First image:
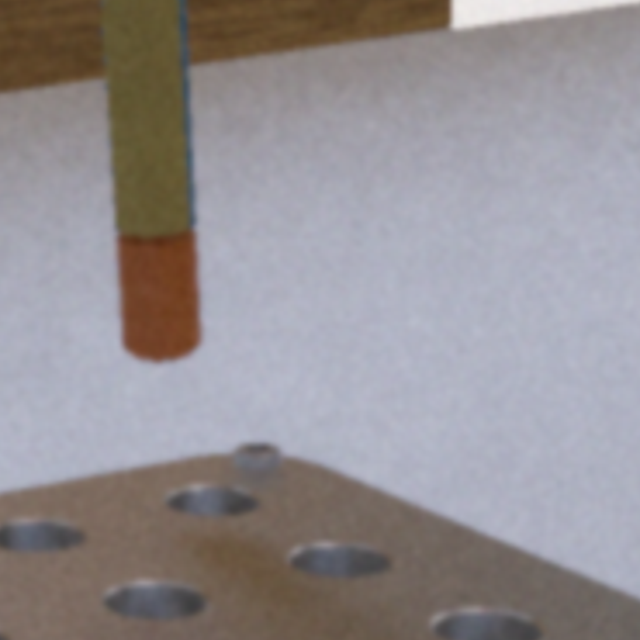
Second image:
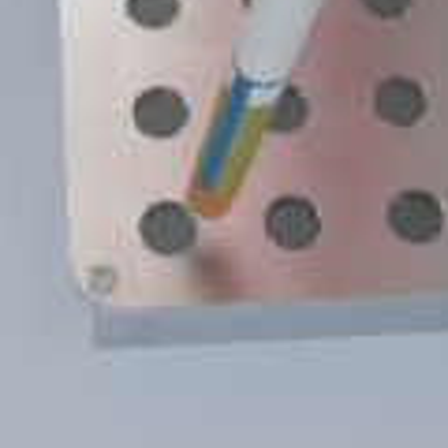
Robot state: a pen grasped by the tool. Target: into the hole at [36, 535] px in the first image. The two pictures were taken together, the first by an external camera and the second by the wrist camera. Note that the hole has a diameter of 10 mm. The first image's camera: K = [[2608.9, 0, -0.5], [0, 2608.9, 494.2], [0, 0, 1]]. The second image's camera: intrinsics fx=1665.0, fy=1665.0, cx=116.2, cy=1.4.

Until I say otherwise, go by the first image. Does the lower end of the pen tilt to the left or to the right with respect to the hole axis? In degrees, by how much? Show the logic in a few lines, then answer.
Lower end at [162, 353]
30 mm back along its center line: [146, 63]
If it were straight, that would be at [167, 60]
The difference has a component of 21.2 px to the left
At about 10.11 px/mm, that's 21.2 / 10.11 = 2.1 mm
Its back end leans asin(2.1 / 30) = 4° that way, so its lower end points to the right
=> 4° right
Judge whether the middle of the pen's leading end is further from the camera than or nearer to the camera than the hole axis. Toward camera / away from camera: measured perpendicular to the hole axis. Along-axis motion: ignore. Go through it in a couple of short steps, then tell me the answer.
The first image: lower end at [162, 353], hole at [36, 535]
The second image: lower end at [209, 197], hole at [292, 222]
Let g be the gap along the axis, d the offset away from the first image's camera, and s the offset to the right in the first image
s ≈ 12.8 mm
In the first image it looks 18.7 mm out along the axis: 0.95 g + 0.33 d - 0.01 s = 18.7
In the second image it looks -0.3 mm out along the axis: 0.33 g - 0.92 d + 0.19 s = -0.3
Solving: g = 16.7 mm, d = 9.0 mm
=> further
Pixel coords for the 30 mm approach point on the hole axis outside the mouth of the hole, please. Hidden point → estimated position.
[36, 246]
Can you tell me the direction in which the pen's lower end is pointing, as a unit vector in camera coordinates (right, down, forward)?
[0.07, 0.94, 0.34]
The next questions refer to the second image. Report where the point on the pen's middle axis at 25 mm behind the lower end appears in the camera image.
[229, 145]
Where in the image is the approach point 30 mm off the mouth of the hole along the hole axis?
[310, 162]
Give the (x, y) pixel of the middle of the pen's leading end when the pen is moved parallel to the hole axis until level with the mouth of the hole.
[204, 229]
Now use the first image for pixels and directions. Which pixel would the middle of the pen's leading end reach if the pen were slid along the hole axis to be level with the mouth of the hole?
[160, 508]
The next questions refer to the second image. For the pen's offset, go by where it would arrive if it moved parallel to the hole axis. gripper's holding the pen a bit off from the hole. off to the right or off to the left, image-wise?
to the left
